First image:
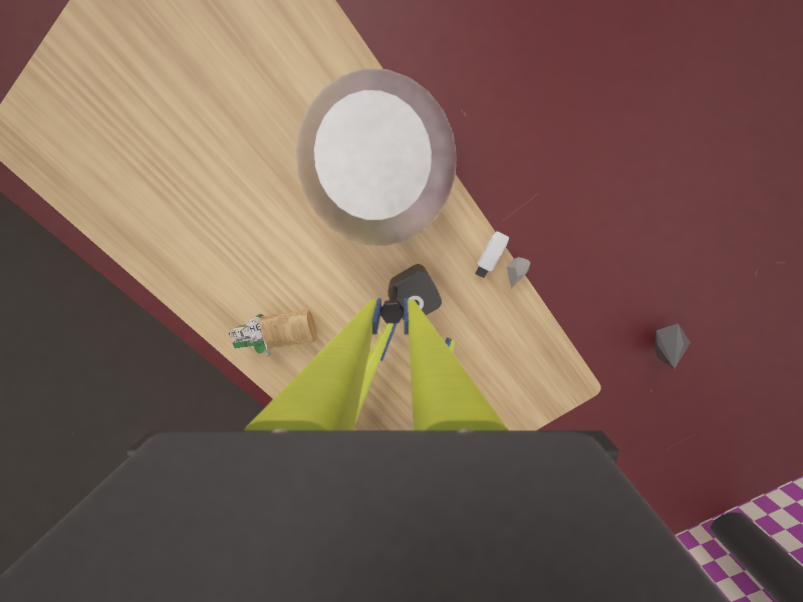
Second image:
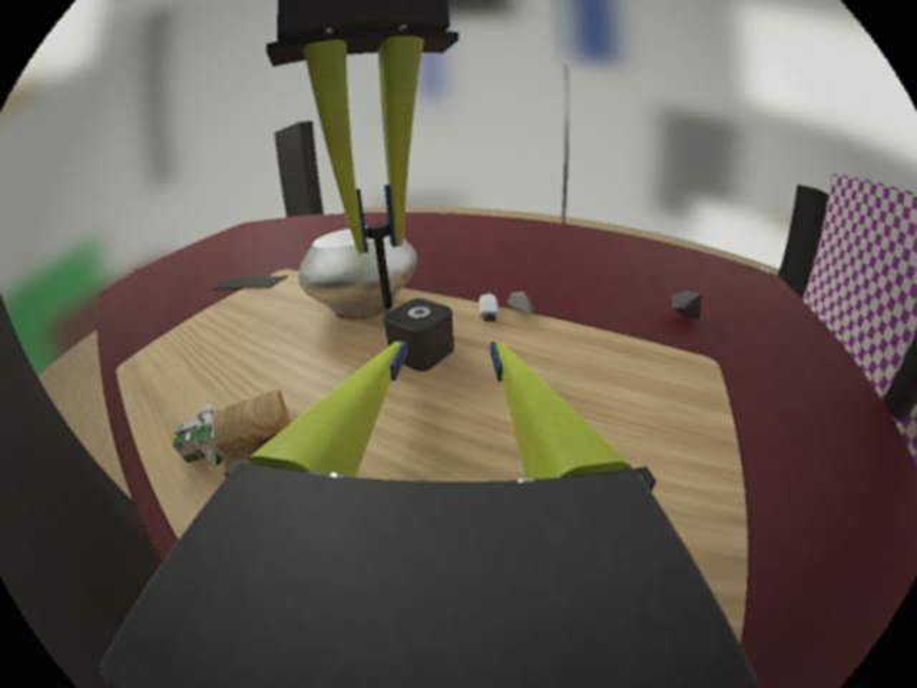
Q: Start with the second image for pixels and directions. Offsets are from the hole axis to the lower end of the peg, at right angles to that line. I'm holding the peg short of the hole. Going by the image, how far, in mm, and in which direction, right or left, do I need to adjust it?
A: 17 mm, right
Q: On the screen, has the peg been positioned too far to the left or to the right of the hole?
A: It has been positioned too far to the left.
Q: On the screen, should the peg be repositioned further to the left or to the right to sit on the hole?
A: It should be repositioned further to the right.
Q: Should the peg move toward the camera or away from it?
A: toward
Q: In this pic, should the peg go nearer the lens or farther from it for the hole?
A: Nearer
